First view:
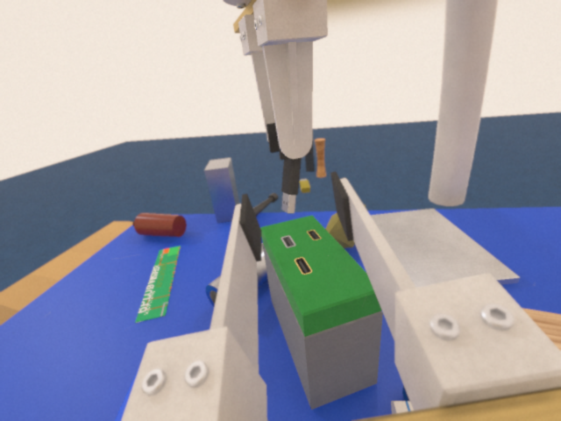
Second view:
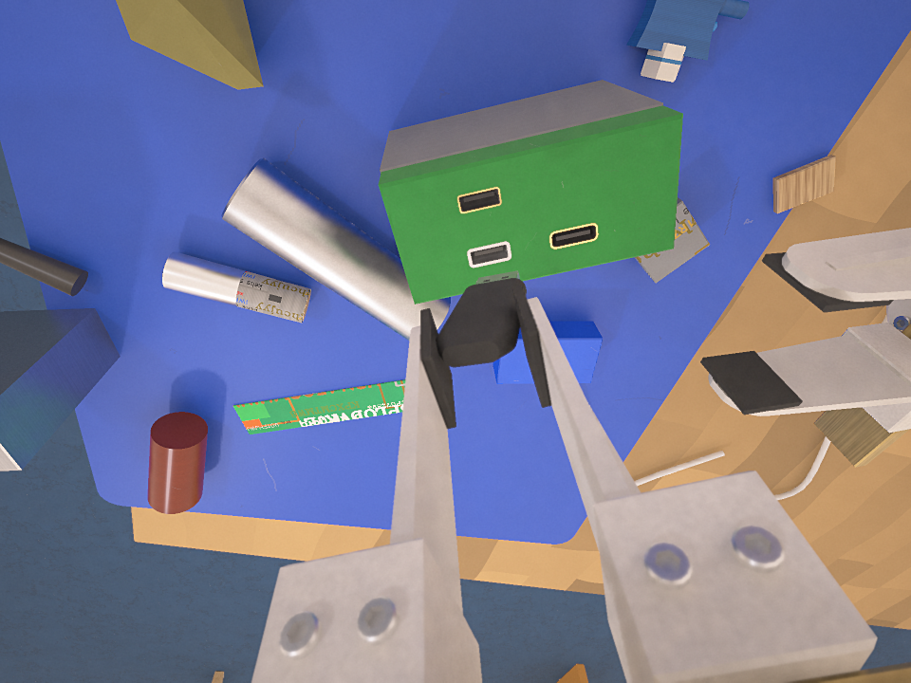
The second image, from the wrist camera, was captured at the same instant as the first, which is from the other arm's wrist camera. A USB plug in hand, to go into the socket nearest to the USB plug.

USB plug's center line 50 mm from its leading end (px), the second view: (472,349)
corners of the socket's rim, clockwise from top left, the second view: (470,252), (506,244), (508,257), (472,265)
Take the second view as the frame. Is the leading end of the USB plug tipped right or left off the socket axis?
right
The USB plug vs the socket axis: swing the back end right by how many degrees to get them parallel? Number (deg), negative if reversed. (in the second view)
10
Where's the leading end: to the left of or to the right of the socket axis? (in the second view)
right
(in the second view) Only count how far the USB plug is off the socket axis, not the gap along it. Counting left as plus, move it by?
1 mm
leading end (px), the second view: (499,281)
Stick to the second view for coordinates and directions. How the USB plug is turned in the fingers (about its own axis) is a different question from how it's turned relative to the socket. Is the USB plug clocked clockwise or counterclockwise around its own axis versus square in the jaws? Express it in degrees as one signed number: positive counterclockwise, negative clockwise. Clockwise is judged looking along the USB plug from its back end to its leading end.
-1
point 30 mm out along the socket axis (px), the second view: (502,299)
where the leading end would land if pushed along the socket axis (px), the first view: (290,241)
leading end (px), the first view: (287,211)
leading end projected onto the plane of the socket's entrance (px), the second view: (490,249)
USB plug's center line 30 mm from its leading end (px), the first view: (291,164)
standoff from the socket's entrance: 23 mm
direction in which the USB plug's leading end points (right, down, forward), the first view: [-0.08, 0.98, 0.18]
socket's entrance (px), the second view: (489,254)
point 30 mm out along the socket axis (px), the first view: (283,201)
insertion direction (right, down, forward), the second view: [-0.06, -0.58, 0.81]
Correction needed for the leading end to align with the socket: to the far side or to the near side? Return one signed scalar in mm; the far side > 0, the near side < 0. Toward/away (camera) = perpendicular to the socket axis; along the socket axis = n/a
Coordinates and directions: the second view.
2
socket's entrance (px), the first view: (288,241)
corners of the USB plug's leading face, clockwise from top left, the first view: (281,209), (287,209), (294,213), (287,213)
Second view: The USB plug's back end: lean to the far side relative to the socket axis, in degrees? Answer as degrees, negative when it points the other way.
-16
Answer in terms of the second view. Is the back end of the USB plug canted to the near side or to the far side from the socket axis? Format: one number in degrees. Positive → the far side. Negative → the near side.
-16
